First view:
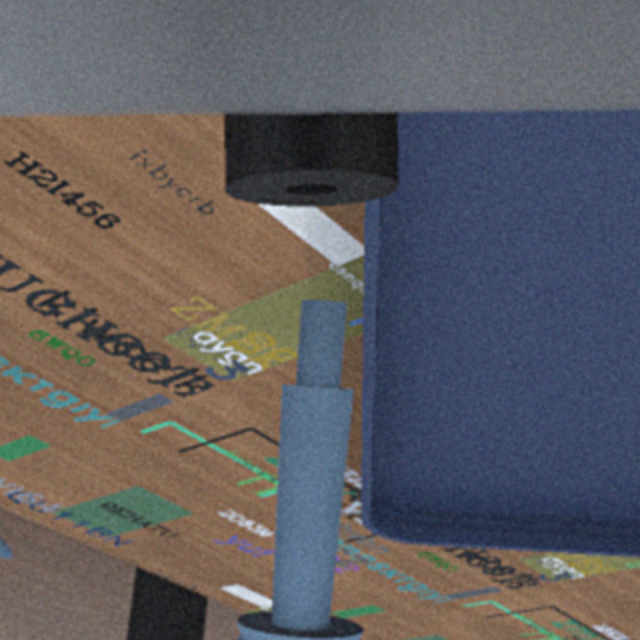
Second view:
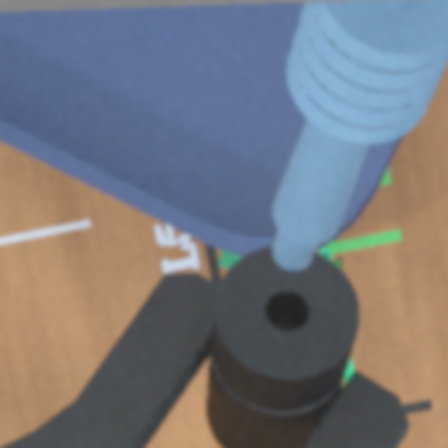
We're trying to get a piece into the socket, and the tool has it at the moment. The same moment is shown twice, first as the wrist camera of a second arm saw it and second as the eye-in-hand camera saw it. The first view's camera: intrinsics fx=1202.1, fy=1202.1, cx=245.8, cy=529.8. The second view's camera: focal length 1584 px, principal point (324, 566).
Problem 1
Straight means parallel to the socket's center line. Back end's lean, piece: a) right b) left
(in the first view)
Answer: b

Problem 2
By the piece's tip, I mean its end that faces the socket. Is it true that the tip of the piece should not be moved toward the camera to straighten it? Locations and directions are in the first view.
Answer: Yes

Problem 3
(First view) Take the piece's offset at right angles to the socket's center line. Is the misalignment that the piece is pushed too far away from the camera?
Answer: Yes

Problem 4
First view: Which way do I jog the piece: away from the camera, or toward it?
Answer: toward

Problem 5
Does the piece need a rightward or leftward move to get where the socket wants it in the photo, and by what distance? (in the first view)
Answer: Leftward, 1 mm
